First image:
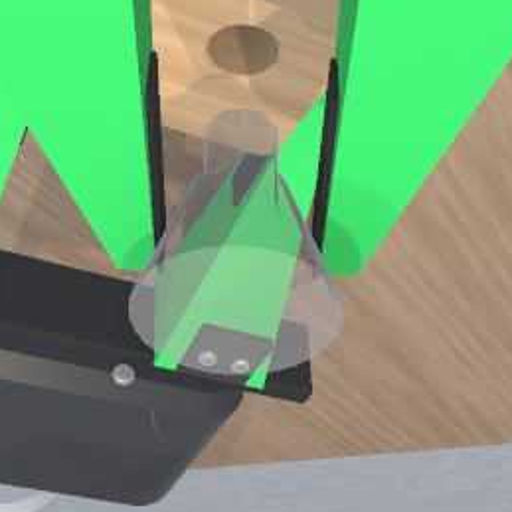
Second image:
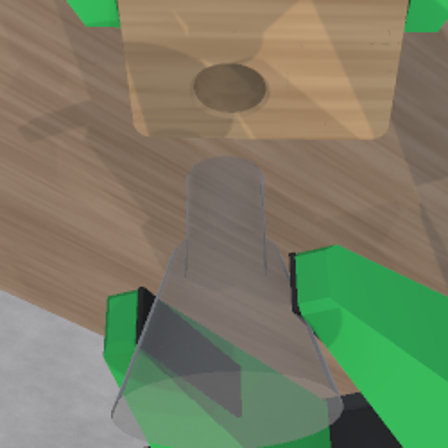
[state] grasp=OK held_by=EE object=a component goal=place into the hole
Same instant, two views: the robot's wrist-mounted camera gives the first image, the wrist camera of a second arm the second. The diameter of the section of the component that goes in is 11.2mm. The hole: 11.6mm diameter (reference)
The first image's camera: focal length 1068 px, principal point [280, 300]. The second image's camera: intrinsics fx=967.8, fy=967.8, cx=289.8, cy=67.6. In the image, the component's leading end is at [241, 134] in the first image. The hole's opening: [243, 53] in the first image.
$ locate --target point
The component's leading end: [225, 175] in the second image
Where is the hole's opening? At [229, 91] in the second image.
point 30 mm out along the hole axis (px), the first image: [238, 202]
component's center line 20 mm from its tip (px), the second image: [226, 301]
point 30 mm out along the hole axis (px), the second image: [222, 249]
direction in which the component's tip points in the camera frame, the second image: [-0.05, -0.79, 0.62]
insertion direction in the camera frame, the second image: [-0.01, -0.72, 0.70]
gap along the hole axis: 17.0 mm
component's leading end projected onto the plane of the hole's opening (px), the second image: [229, 91]
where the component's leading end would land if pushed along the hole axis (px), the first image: [244, 53]

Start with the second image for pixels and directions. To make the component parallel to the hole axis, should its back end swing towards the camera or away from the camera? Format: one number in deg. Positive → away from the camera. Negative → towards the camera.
-6.0

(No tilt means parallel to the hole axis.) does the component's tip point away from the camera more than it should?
no

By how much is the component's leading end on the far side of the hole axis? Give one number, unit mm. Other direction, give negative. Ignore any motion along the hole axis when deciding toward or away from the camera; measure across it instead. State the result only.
0.1

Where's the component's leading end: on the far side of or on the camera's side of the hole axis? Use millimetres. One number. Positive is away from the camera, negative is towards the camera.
0.1

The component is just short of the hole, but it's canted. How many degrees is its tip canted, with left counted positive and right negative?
+2.9°

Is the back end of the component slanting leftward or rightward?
It slants rightward.

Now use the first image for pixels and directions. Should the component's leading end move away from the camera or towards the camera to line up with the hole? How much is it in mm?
0.0 mm
